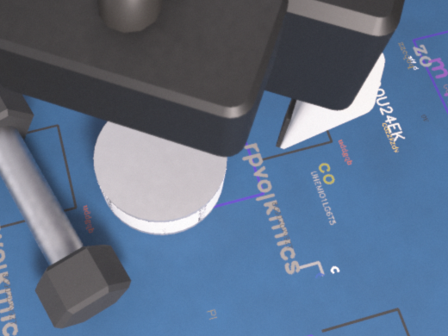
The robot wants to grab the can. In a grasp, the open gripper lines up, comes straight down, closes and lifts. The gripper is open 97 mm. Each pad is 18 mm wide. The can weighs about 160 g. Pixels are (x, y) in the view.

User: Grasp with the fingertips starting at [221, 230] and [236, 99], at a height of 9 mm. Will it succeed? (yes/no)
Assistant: no
